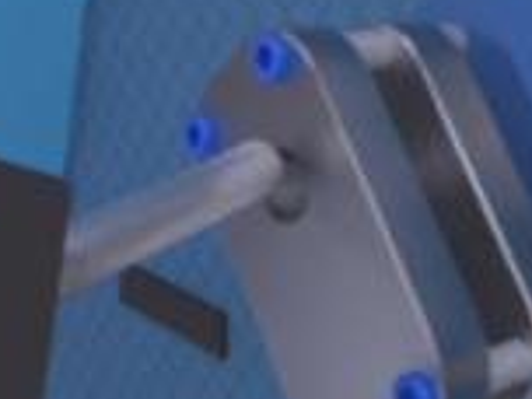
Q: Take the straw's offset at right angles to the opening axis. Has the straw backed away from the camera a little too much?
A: No
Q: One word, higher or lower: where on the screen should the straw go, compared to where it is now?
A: lower
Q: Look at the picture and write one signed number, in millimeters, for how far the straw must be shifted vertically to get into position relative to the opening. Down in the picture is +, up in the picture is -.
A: +2.8 mm
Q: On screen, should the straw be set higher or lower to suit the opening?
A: lower
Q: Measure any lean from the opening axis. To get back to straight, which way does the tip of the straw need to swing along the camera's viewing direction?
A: Toward the camera
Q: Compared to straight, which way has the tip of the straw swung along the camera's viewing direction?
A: Away from the camera
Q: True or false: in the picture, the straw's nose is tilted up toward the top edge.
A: True
